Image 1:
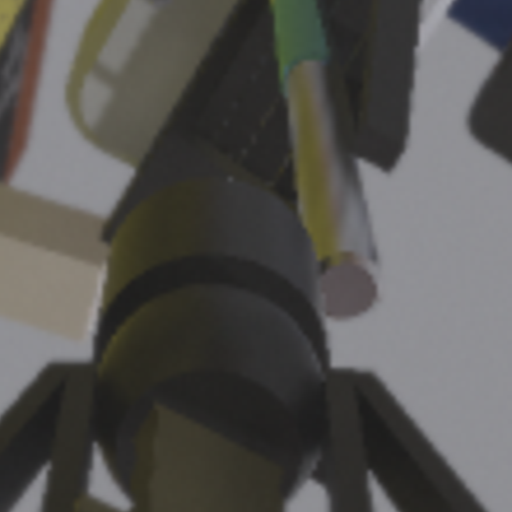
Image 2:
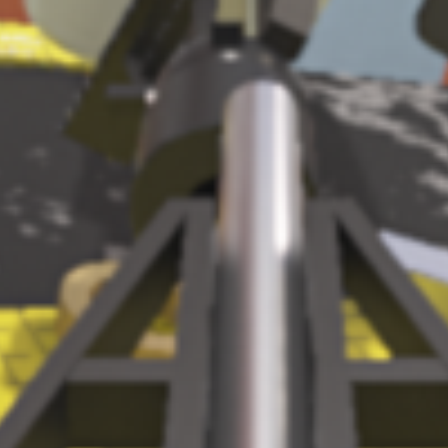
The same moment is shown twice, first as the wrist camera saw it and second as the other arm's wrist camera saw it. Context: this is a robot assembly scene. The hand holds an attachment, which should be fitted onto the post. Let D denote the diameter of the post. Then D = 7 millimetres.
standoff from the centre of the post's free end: 2.5 mm
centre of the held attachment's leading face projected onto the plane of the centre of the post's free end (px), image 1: (212, 262)
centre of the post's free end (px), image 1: (346, 290)
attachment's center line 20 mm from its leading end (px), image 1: (210, 394)
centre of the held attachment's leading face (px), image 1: (212, 275)
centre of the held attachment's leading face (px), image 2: (224, 208)
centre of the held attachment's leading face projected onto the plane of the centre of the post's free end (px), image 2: (223, 221)
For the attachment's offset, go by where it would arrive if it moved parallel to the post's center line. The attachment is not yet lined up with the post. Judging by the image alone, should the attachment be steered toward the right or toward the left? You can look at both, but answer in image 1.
Toward the right
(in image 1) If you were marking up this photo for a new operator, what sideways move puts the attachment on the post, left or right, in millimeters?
Right, 12.0 mm
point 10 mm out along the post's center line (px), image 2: (260, 67)
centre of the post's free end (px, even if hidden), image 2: (260, 111)
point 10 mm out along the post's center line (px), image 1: (355, 345)
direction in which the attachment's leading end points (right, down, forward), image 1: [0.03, -0.25, 0.97]
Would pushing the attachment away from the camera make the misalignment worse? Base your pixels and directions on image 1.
No
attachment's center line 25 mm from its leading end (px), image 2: (229, 98)
